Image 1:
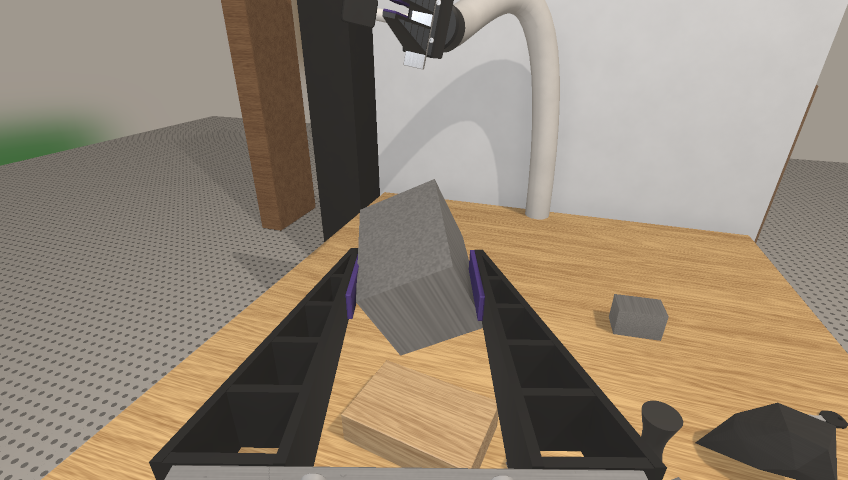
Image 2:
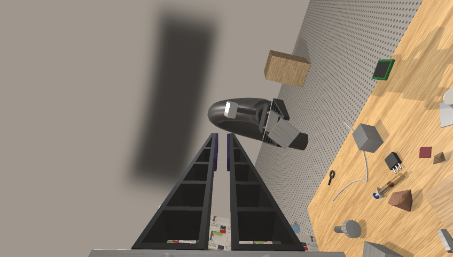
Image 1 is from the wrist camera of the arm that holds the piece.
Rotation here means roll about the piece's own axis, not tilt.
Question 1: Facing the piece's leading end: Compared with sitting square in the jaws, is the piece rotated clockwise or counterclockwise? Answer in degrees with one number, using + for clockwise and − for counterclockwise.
+24

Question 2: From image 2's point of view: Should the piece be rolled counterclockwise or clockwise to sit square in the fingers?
counterclockwise

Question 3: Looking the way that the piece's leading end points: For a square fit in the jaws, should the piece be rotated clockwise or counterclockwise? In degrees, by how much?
24° clockwise

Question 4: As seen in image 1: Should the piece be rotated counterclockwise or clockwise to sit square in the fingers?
clockwise
